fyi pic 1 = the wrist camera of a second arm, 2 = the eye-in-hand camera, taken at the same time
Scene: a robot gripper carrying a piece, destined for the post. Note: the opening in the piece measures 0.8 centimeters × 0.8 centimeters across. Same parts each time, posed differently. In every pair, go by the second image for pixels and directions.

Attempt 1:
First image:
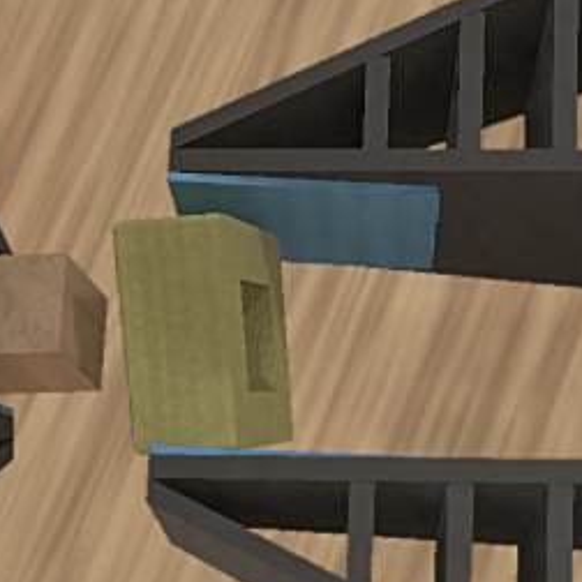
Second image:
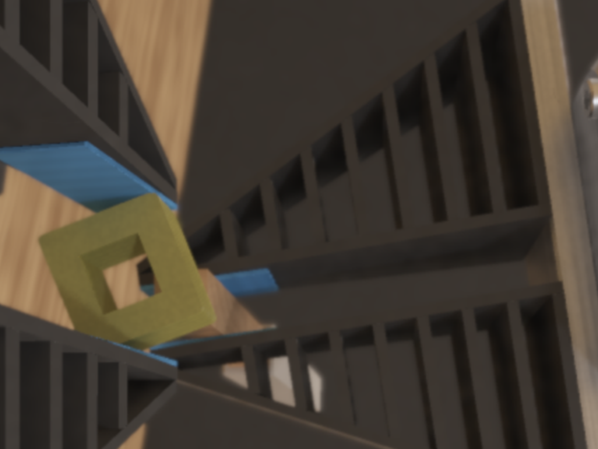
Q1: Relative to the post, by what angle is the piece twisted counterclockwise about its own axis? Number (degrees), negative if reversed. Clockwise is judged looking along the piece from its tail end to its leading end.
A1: 22

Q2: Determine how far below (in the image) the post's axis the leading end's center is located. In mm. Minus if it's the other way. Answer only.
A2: 0.1

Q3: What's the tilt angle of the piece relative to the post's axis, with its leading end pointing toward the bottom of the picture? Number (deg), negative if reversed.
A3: -1

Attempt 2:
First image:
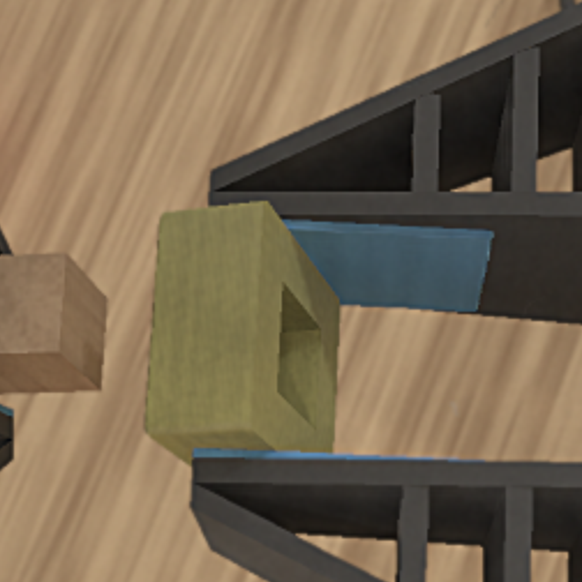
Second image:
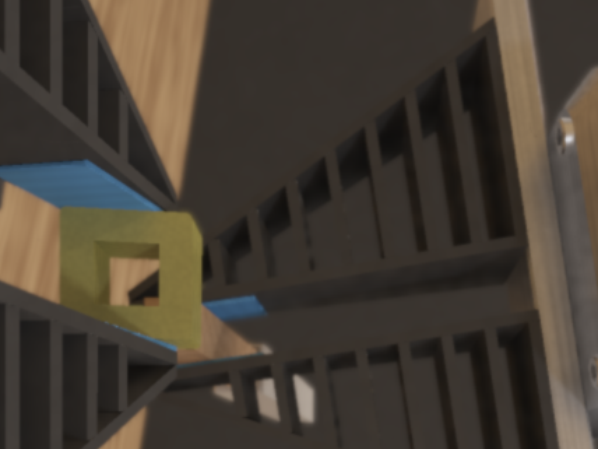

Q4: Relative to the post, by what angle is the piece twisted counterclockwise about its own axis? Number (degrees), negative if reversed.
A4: 0

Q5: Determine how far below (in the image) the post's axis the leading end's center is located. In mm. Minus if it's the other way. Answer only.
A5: -3.1

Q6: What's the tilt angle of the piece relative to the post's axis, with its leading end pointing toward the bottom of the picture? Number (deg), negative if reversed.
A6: 0

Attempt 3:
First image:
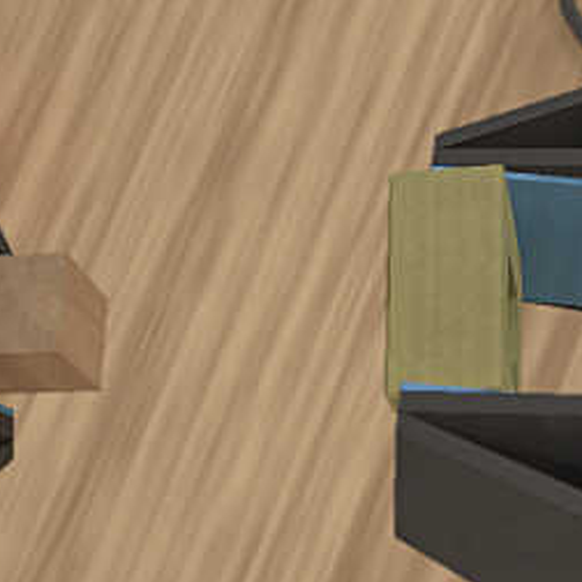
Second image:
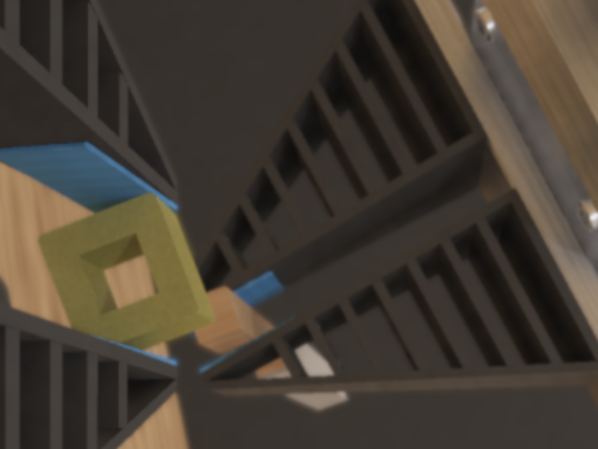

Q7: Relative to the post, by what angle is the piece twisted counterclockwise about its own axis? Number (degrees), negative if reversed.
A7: 1

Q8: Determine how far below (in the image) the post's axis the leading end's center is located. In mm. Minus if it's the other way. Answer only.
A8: 0.9

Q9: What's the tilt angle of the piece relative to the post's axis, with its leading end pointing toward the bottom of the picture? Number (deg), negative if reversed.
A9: 0
